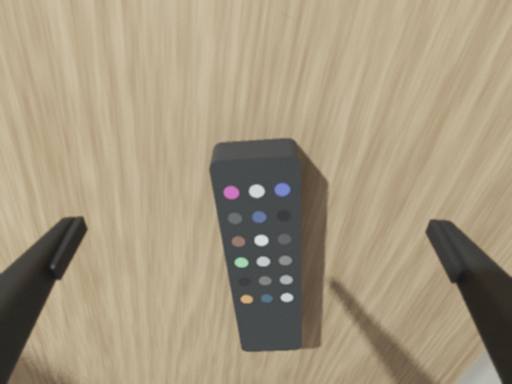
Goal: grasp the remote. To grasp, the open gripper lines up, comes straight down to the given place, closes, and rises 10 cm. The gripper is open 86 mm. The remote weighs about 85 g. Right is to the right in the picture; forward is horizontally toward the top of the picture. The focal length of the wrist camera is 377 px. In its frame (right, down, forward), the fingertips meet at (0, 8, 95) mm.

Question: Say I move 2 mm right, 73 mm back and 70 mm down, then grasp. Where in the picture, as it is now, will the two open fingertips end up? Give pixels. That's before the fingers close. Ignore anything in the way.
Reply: (178, 239) and (344, 240)

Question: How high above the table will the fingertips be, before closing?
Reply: 17 mm

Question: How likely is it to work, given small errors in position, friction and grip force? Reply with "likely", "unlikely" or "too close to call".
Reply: too close to call
